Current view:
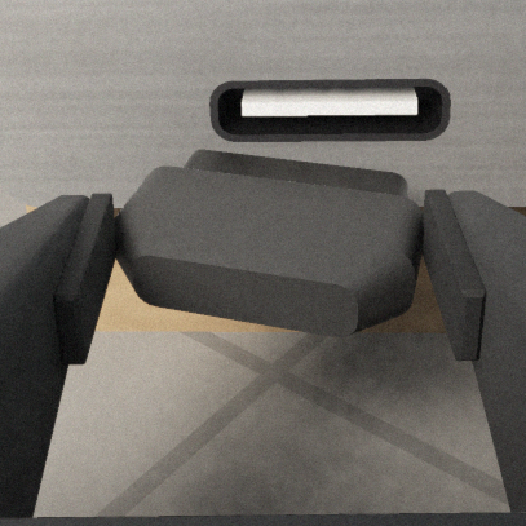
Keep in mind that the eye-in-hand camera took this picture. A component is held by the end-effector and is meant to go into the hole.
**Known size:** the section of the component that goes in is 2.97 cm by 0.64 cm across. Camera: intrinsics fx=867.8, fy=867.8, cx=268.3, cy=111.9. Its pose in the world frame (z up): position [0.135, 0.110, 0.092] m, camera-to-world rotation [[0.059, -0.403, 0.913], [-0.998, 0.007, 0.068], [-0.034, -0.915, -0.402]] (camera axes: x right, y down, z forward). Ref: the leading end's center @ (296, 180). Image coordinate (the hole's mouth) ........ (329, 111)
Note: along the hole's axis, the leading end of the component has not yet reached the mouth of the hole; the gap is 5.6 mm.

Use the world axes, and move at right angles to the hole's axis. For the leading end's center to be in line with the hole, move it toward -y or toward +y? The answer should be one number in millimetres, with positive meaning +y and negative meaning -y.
-5

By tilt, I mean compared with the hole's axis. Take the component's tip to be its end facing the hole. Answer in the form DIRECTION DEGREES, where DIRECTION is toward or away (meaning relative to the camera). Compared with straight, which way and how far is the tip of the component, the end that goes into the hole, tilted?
toward 3.0

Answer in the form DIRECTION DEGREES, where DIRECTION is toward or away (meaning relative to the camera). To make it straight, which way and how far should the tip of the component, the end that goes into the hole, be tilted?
away 3.0

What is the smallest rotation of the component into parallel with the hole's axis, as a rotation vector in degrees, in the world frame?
[0, 3, 13]

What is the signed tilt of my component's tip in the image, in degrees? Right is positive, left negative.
12.5°

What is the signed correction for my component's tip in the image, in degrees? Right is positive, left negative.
-12.5°

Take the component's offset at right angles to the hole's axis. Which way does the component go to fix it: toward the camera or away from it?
Toward the camera, 8 mm.

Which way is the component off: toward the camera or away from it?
Away from the camera, 8 mm.

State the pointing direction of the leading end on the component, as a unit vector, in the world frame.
[0.98, -0.21, 0.05]

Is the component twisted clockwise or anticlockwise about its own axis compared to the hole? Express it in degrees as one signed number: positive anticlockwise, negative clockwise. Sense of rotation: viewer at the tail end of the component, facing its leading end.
-1.4

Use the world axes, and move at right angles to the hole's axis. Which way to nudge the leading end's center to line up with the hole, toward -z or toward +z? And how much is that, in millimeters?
8 mm +z

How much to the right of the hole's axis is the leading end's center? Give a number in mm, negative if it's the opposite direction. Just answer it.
-4

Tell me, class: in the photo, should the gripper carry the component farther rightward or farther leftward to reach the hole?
It should carry it farther rightward.
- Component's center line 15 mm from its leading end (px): (265, 244)
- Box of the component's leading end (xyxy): [190, 149, 407, 212]
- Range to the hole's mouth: 11.7 cm
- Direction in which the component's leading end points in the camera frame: [0.27, -0.44, 0.86]
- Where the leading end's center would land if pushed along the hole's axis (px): (297, 161)
